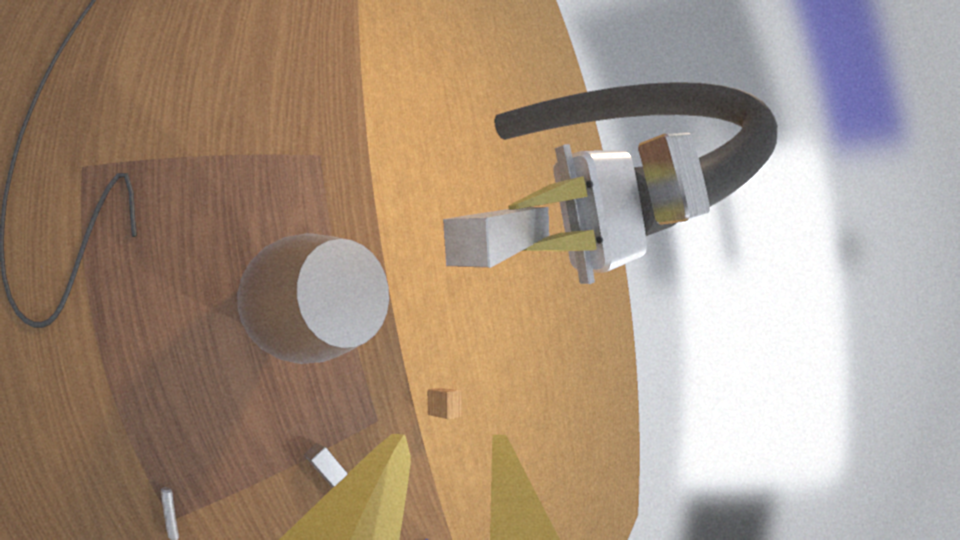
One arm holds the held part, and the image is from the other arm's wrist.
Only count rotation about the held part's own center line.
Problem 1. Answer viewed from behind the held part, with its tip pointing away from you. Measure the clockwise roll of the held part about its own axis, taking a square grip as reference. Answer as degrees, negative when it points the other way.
-9
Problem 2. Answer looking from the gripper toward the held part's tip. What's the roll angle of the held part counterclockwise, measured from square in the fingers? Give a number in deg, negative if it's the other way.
9
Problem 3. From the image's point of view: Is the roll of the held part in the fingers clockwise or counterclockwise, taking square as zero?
clockwise
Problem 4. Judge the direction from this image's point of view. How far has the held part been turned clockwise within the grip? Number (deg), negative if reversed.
9
